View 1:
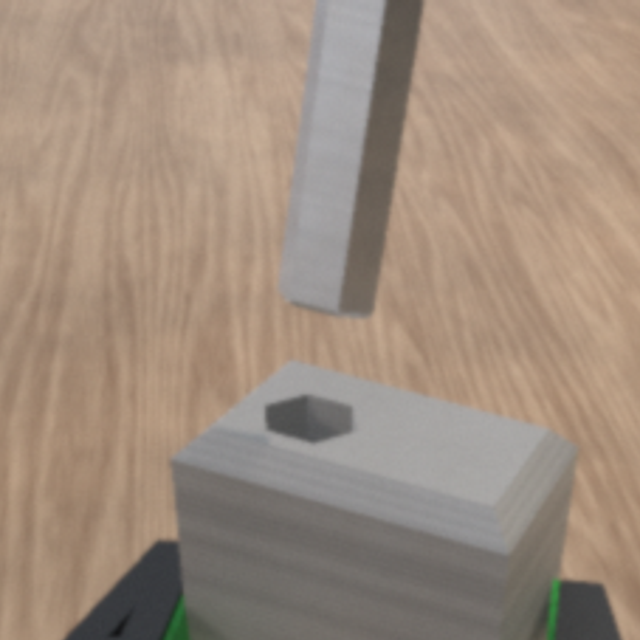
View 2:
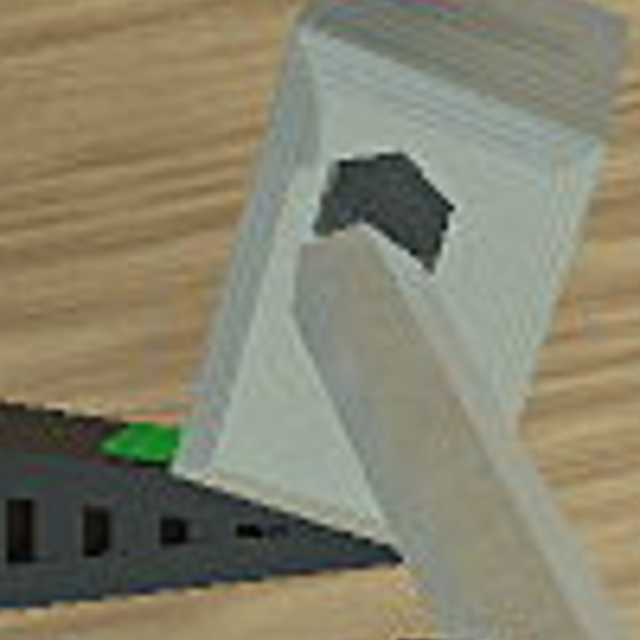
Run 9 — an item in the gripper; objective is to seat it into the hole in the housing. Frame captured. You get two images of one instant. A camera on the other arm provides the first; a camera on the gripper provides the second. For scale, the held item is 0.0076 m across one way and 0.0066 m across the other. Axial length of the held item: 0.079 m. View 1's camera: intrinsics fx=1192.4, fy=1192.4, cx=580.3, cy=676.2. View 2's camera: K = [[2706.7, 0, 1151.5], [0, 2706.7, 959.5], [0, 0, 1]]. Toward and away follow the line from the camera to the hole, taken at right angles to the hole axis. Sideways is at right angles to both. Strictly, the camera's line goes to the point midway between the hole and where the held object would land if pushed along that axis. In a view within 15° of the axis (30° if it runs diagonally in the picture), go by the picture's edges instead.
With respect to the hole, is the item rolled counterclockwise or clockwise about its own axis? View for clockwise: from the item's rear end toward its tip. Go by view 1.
counterclockwise
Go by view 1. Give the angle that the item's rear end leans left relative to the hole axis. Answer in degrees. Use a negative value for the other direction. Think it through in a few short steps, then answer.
Tip at (324, 308)
10 mm back along its center line: (344, 170)
If it were straight, that would be at (323, 174)
The difference has a component of 21.7 px right
At about 14.11 px/mm, that's 21.7 / 14.11 = 1.5 mm
Its rear end leans asin(1.5 / 10) = 9° that way, so its tip points left
Final answer: -9
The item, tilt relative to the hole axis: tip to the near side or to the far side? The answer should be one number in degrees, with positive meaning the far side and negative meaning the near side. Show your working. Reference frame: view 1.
If it were straight, the item would be seen about 66° from end-on
It's seen about 82° from end-on
Its rear end leans 82 - 66 = 16° to the far side, so its tip points to the near side
Final answer: -16
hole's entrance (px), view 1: (310, 418)
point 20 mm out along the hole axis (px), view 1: (307, 167)
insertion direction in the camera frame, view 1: [-0.13, 0.76, 0.64]
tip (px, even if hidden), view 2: (353, 284)
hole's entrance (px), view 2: (382, 218)
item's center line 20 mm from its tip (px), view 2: (431, 435)
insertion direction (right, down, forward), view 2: [-0.13, -0.48, 0.86]
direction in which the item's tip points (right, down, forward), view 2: [-0.41, -0.56, 0.72]
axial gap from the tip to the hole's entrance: 9.8 mm
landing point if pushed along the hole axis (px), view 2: (374, 239)
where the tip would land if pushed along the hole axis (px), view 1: (325, 423)
